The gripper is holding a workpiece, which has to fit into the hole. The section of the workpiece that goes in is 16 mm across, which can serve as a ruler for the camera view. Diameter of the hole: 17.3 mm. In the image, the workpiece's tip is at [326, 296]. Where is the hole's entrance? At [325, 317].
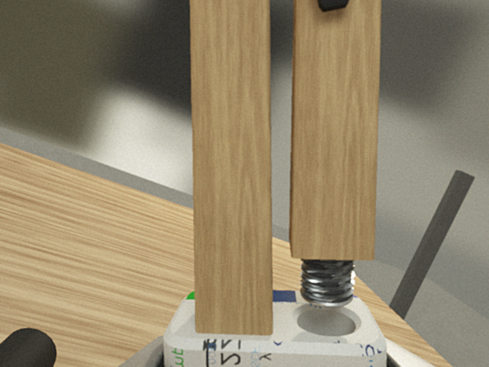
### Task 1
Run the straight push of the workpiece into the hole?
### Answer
Yes. It's lined up and straight, so push it straight in.
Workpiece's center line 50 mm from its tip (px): [330, 126]
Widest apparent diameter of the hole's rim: 59 px
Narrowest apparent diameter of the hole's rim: 28 px
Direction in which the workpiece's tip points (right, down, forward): [0.01, 0.99, 0.12]
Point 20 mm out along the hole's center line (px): [327, 253]

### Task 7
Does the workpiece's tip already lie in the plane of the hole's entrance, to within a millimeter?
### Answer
No
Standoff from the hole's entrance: 7 mm
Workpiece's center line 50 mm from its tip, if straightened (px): [329, 126]
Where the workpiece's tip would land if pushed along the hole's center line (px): [325, 317]
